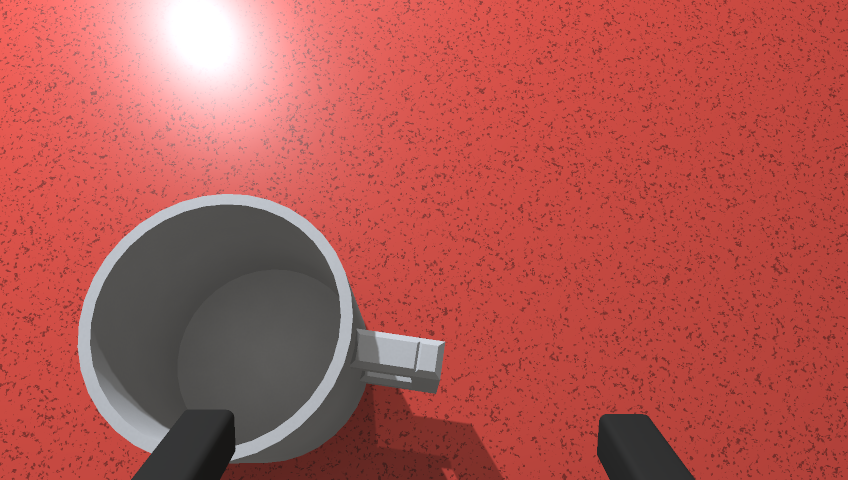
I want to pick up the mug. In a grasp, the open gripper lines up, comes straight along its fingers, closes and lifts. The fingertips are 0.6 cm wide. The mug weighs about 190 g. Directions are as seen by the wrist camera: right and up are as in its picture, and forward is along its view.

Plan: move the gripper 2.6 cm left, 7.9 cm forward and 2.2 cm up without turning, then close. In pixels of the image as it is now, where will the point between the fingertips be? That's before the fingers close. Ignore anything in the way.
[333, 286]

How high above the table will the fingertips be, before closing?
7.1 cm

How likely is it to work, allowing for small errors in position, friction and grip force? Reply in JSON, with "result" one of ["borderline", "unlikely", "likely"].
{"result": "likely"}

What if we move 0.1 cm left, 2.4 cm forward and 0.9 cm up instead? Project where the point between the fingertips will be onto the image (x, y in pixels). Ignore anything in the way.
[415, 361]
